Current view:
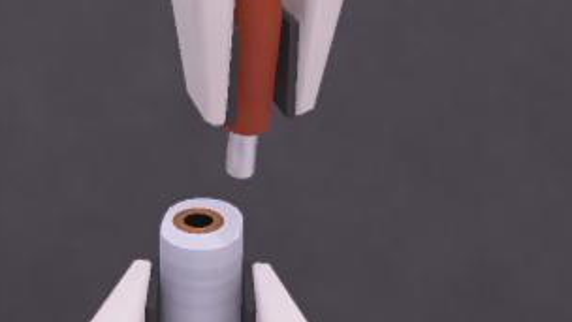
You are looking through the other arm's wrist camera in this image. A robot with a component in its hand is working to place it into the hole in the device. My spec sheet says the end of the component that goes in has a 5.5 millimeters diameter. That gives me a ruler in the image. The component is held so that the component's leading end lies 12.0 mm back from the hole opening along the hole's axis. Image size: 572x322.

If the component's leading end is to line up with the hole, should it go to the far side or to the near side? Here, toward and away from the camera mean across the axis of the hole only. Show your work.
Leading end at (239, 172), hole at (198, 220)
Gap along the axis ≈ 12.0 mm
Pushed straight in, it lands at (238, 234)
Its miss has a component of 12.9 px to the near side
Scale that way ≈ 2.62 px/mm
Offset = 12.9 / 2.62 = 4.9 mm
Final answer: far side
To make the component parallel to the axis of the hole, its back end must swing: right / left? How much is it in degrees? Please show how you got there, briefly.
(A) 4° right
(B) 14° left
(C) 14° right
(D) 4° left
Leading end at (239, 172)
30 mm back along its center line: (254, 27)
If it were straight, that would be at (241, 14)
The difference has a component of 12.1 px right
At about 5.5 px/mm, that's 12.1 / 5.5 = 2.2 mm
Its back end leans asin(2.2 / 30) = 4° that way, so its leading end points left
Final answer: D
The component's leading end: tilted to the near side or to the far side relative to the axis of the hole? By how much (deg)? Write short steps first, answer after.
If it were straight, the component would be seen about 66° from end-on
It's seen about 54° from end-on
Its back end leans 66 - 54 = 12° to the near side, so its leading end points to the far side
Final answer: 12° to the far side
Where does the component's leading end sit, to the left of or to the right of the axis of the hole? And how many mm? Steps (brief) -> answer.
Leading end at (239, 172), hole at (198, 220)
Gap along the axis ≈ 12.0 mm
Pushed straight in, it lands at (238, 234)
Its miss has a component of 40.8 px right
Scale that way ≈ 5.22 px/mm
Offset = 40.8 / 5.22 = 7.8 mm
Final answer: 7.8 mm right
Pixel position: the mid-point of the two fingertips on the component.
(249, 106)
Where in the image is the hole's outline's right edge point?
(213, 220)
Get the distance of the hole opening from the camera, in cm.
17.7 cm
